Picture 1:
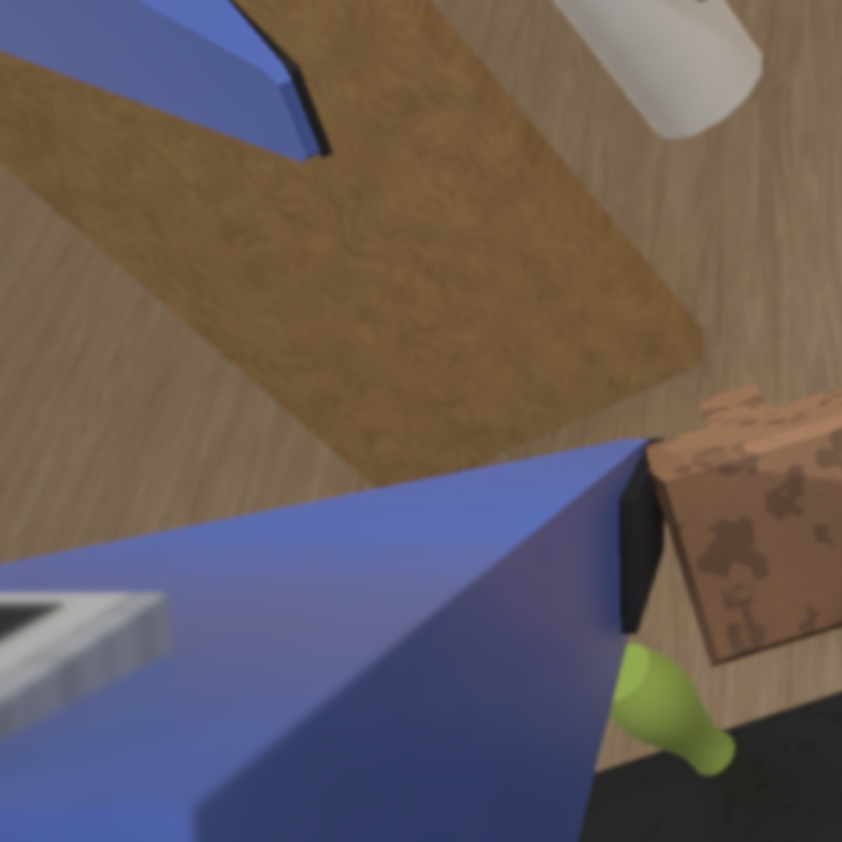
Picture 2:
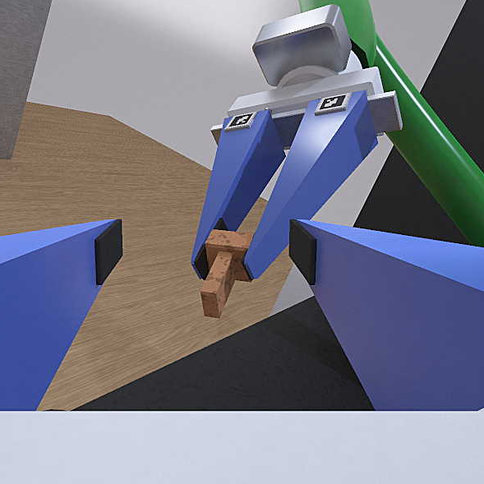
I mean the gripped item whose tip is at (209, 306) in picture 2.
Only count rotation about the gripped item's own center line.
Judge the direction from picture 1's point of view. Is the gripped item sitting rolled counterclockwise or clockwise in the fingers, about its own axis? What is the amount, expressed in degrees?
Counterclockwise, 15 degrees

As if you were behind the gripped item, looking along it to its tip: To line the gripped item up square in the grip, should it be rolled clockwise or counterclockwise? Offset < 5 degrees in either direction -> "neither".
Clockwise

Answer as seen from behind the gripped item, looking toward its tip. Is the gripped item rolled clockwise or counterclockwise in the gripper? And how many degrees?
Counterclockwise, 15 degrees

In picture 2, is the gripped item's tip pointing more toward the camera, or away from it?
Toward

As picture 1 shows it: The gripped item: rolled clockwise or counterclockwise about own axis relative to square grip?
Counterclockwise
